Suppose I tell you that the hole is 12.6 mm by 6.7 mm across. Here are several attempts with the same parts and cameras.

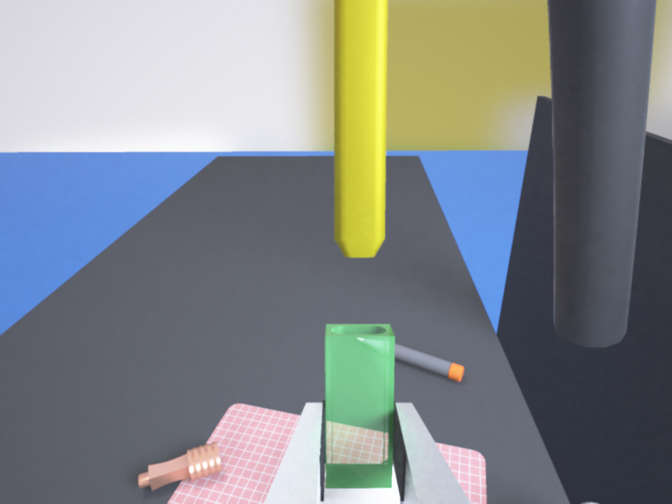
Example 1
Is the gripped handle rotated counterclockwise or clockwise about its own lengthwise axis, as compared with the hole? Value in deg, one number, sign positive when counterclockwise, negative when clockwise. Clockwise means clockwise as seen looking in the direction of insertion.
0.0

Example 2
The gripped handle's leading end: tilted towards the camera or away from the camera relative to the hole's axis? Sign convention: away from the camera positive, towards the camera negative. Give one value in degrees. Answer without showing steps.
0.0

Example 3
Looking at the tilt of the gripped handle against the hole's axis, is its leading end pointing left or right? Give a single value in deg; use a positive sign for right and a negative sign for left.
0.0

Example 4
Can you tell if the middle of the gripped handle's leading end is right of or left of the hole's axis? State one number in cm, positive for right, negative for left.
0.00

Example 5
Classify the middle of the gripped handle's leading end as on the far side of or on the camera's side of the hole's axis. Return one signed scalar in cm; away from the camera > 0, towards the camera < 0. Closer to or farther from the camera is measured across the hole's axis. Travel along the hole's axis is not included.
0.00

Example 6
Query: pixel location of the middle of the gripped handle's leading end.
(359, 256)

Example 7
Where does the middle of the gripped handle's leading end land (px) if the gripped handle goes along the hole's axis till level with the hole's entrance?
(358, 329)

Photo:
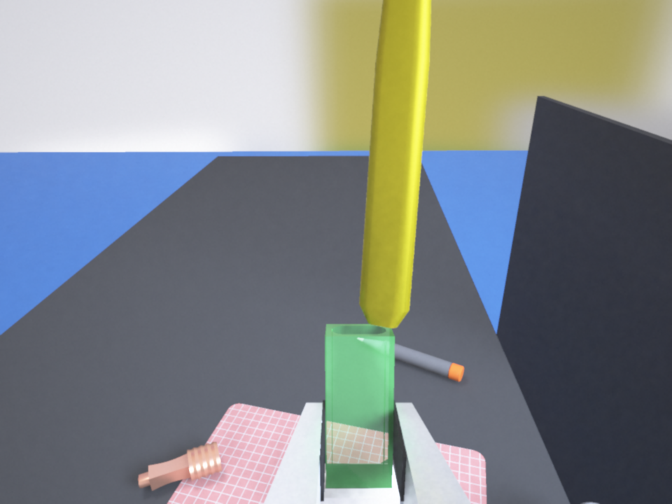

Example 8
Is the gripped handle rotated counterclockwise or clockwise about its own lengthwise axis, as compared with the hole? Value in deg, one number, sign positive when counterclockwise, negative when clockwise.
-26.2

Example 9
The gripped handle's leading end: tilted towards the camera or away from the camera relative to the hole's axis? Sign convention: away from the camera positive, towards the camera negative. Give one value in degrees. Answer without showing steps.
0.0

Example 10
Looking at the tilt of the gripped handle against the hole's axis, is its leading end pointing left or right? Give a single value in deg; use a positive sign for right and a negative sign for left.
-3.4

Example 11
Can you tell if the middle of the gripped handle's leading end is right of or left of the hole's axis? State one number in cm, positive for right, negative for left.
0.53

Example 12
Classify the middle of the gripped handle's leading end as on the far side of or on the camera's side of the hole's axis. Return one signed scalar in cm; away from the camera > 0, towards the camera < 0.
-0.32

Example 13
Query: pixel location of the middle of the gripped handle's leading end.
(382, 324)

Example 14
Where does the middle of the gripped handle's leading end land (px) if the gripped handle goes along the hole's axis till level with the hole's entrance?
(382, 334)

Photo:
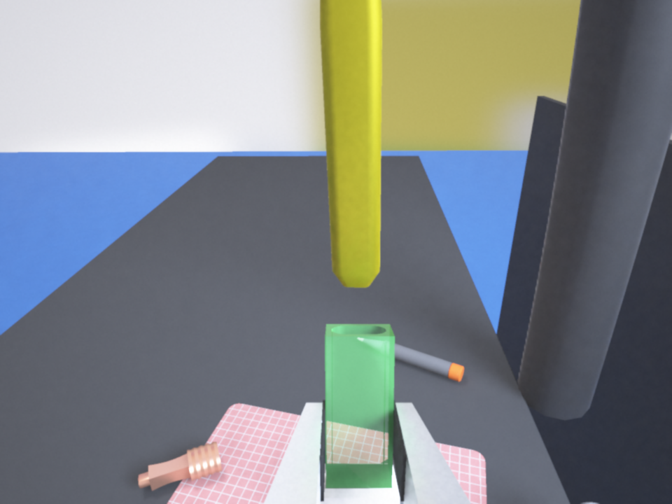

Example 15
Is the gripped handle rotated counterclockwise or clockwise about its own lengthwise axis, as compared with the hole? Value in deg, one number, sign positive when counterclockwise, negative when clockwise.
-6.1

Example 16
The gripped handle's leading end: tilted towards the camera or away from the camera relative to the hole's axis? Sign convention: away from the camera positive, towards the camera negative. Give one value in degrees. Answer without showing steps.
21.7

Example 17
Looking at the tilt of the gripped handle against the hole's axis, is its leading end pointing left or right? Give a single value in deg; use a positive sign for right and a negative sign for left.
1.2

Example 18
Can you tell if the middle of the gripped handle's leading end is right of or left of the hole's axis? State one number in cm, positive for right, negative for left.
-0.07

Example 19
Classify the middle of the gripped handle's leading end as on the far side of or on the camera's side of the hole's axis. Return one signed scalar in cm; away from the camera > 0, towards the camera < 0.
0.62

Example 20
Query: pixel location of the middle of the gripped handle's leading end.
(356, 283)

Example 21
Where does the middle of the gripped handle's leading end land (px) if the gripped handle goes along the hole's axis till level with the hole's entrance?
(355, 322)

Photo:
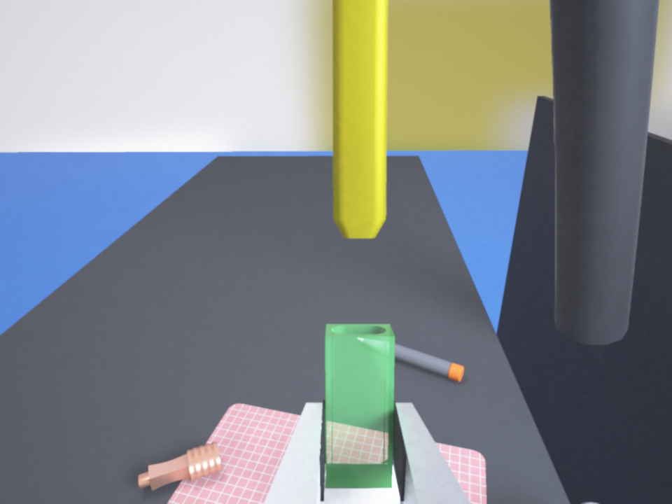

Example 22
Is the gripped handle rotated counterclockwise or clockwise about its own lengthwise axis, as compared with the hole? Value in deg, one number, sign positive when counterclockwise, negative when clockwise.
-4.3

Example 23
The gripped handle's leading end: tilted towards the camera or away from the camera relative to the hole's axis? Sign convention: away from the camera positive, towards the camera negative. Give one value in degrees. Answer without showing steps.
0.0

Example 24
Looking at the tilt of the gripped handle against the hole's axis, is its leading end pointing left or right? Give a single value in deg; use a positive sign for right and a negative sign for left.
0.1

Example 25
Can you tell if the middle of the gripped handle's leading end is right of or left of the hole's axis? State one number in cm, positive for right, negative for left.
0.00

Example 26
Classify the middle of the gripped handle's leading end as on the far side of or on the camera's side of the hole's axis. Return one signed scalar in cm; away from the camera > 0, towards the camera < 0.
-0.33

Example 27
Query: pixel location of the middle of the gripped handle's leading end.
(359, 237)

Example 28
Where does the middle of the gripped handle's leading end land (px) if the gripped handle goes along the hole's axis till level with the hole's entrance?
(358, 334)

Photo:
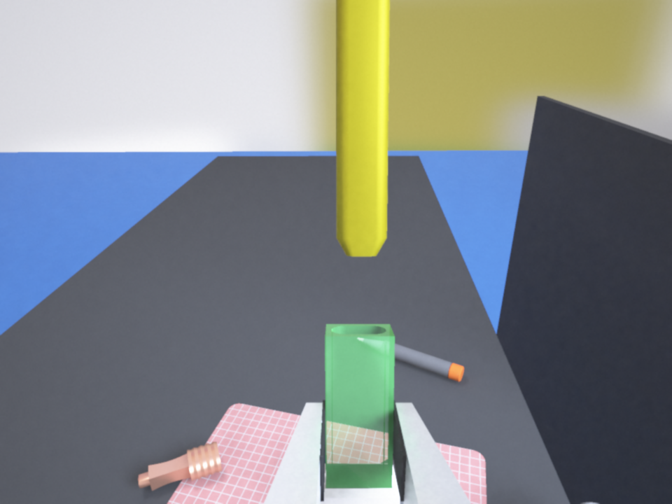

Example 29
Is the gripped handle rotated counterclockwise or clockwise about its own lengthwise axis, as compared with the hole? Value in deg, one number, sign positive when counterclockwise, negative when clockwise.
0.0

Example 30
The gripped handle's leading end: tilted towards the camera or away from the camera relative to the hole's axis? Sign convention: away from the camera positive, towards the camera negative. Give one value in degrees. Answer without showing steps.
-0.2

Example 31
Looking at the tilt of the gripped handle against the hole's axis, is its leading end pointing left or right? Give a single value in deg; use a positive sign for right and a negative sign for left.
0.0

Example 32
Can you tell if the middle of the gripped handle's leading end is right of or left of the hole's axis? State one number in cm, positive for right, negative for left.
0.05

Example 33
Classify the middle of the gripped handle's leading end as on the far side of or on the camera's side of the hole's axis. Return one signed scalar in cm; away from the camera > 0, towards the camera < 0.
0.00

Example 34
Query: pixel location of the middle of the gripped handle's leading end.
(361, 255)

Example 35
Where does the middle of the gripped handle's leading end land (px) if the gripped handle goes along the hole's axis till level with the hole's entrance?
(360, 329)
